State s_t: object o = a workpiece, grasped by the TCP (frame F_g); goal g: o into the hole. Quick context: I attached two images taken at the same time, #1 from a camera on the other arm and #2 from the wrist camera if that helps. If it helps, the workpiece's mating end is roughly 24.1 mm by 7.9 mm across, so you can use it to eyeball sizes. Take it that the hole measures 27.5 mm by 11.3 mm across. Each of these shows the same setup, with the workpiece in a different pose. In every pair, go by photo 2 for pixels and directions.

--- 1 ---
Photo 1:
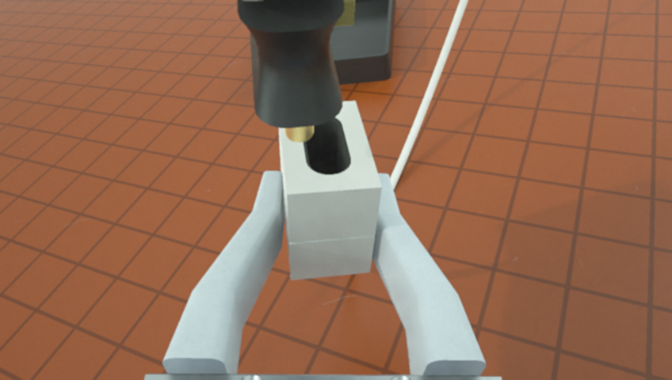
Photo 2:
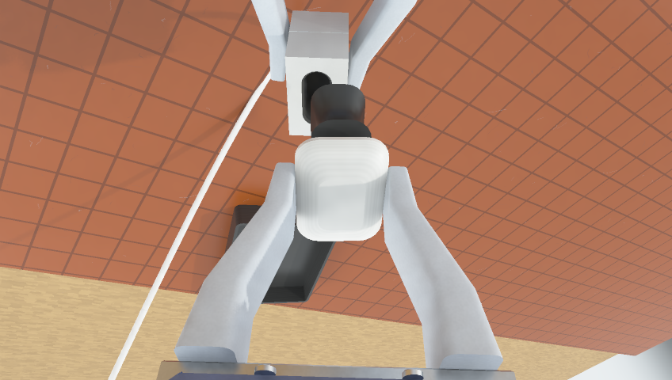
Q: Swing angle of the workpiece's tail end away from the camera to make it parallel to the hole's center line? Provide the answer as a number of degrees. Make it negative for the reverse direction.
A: 7.4
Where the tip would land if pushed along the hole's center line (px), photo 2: [335, 100]
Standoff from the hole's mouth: 10.9 mm

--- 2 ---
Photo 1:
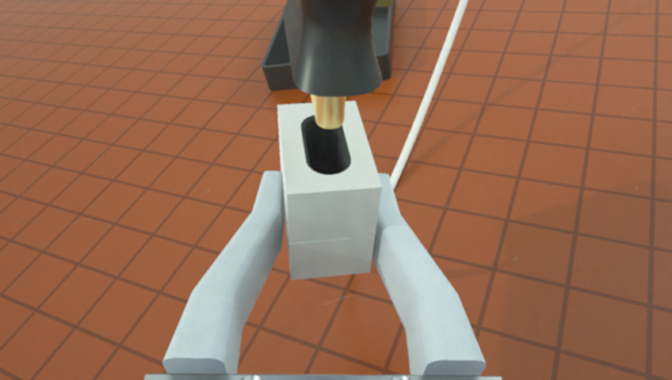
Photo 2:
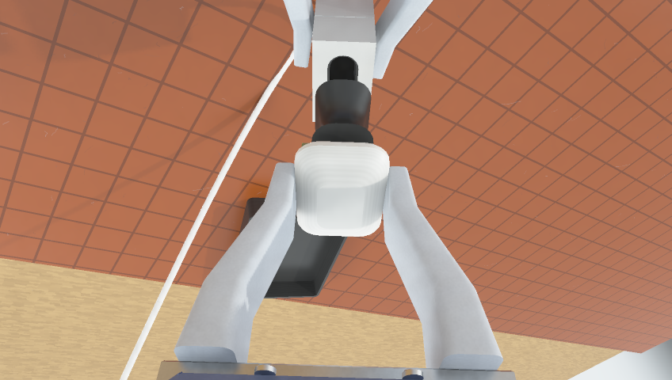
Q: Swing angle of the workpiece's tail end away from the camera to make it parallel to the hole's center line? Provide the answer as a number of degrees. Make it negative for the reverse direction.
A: 0.0
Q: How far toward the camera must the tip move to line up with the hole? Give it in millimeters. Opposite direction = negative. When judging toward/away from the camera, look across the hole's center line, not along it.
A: 0.0
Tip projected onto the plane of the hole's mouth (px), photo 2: [342, 85]
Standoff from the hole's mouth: 13.6 mm

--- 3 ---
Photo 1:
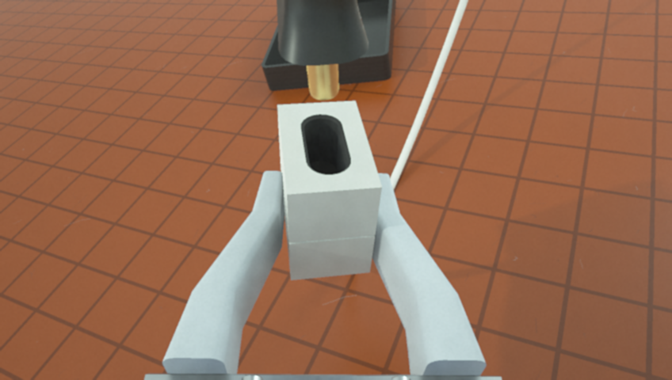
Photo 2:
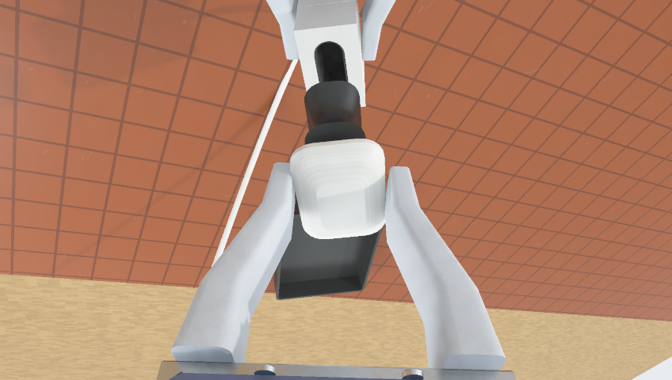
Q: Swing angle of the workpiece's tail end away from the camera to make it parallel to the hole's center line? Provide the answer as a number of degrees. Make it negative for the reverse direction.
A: 2.4
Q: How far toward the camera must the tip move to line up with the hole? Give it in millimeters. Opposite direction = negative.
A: 5.1
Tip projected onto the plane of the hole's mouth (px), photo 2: [334, 80]
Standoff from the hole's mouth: 19.7 mm

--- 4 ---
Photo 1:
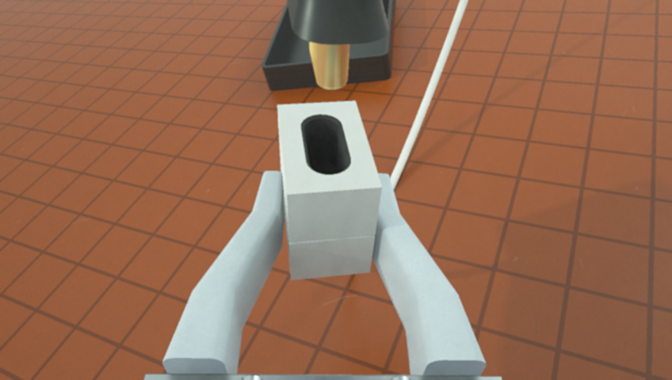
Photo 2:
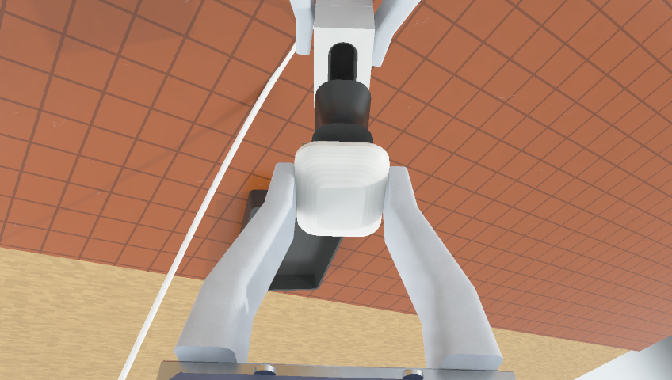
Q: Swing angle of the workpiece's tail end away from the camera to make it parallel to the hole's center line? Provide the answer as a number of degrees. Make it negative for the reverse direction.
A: -0.1
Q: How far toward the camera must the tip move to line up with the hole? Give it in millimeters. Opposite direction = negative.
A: -0.6
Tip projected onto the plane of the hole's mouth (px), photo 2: [342, 70]
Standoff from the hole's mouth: 26.2 mm

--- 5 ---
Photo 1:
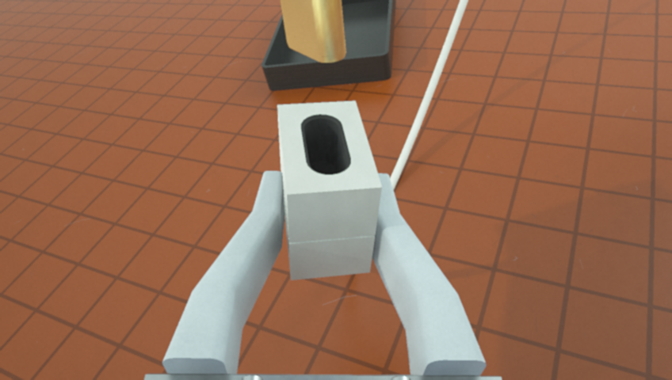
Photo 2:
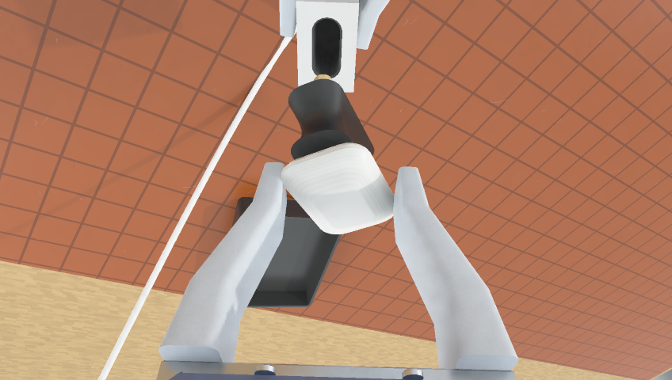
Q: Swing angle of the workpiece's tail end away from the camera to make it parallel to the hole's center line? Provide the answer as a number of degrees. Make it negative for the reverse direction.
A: -10.4
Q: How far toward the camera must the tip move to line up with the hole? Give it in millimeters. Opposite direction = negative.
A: 6.3
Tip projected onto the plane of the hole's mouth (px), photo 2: [331, 62]
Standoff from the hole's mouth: 27.0 mm

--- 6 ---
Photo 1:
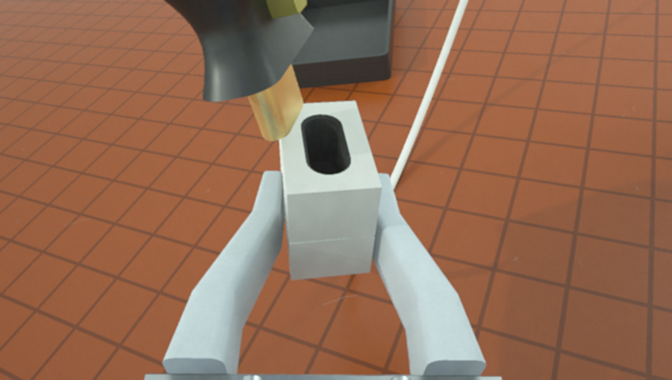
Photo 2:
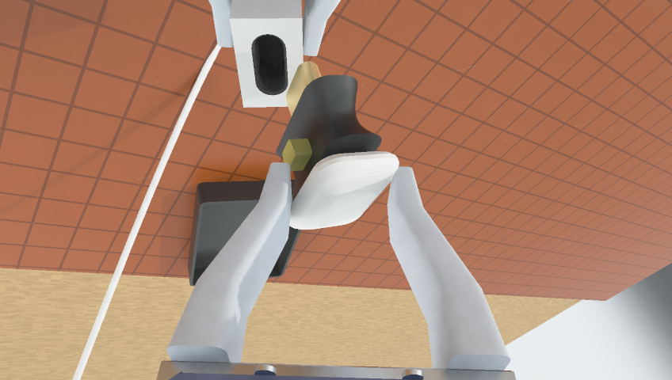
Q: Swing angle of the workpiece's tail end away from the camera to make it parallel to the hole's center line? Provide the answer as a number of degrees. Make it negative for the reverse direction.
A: -11.8
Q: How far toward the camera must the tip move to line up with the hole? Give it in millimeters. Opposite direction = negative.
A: 1.6
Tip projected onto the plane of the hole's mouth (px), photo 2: [300, 70]
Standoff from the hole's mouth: 7.0 mm
